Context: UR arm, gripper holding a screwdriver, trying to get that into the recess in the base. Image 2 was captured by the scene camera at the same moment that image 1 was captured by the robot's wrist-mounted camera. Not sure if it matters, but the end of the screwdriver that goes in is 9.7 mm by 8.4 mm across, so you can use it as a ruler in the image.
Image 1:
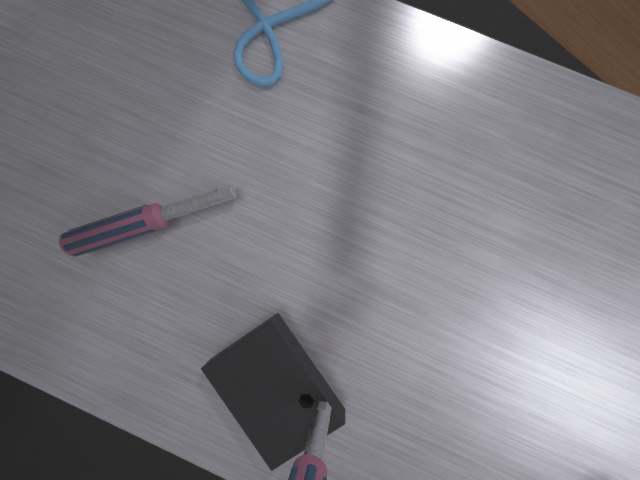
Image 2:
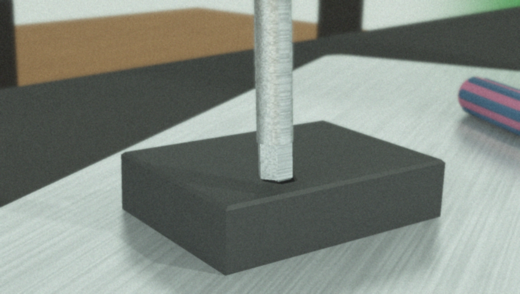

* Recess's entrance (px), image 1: (306, 401)
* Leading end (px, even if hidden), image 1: (323, 407)
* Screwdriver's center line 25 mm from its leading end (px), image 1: (318, 433)
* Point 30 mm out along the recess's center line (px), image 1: (299, 429)
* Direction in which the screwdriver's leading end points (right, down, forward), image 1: [0.14, -0.09, 0.99]
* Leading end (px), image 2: (275, 177)
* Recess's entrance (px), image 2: (278, 177)
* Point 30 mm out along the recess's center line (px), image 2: (282, 72)
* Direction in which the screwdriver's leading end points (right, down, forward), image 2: [0.02, 0.98, 0.22]
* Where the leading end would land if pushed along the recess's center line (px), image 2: (275, 191)
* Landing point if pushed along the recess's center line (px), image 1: (324, 404)
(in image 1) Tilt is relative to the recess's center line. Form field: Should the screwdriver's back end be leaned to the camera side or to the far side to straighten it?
The back end should be leaned 3° to the camera side.
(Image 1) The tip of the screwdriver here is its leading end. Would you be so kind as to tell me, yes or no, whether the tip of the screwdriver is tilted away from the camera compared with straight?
No
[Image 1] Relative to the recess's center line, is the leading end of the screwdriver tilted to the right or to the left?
Right
